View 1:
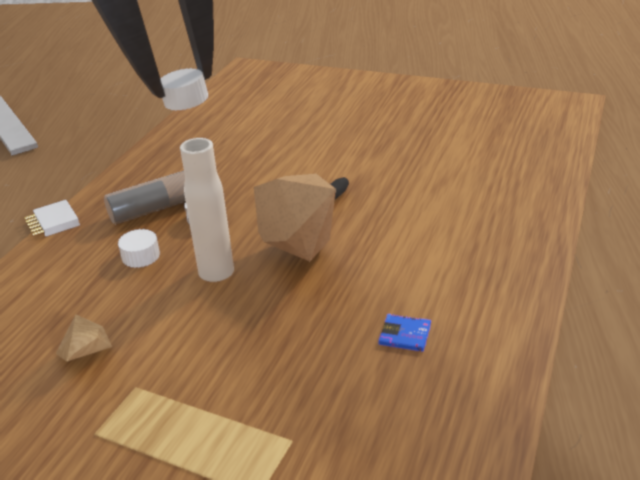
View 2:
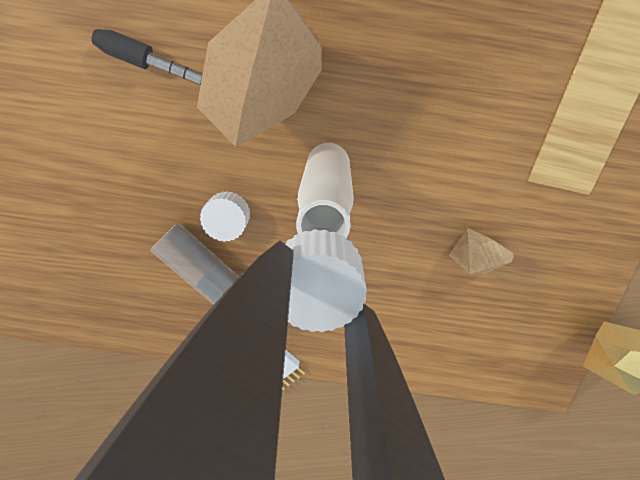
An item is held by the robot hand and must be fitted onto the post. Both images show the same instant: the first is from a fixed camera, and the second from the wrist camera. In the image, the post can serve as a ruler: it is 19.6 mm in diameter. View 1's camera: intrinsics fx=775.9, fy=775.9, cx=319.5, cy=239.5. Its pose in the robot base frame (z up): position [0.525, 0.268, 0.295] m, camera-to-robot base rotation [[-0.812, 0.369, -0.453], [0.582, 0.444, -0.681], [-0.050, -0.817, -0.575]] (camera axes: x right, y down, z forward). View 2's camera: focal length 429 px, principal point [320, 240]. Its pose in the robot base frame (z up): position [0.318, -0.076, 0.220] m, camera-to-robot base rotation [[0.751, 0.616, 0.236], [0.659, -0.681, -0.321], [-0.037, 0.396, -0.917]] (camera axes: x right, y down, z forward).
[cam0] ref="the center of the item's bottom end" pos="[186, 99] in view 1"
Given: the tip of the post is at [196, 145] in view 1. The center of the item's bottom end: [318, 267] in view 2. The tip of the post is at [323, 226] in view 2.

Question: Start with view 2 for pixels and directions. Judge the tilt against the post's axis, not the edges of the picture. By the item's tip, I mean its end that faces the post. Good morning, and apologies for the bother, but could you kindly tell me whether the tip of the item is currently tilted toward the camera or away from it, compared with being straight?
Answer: Toward
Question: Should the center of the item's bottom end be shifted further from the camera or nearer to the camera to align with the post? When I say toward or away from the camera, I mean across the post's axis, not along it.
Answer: nearer
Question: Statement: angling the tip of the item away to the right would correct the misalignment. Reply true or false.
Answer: true
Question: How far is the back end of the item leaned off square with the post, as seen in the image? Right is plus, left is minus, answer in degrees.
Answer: 3°
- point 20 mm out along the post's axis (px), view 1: [191, 115]
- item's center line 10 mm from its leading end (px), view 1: [181, 84]
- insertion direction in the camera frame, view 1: [0.05, 0.82, 0.58]
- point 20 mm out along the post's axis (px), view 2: [321, 249]
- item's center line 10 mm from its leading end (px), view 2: [318, 287]
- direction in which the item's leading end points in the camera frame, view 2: [0.00, -0.49, 0.87]
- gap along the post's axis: 29.7 mm
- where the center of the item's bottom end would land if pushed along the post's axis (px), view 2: [322, 230]
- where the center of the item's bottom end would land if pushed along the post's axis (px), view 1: [193, 144]
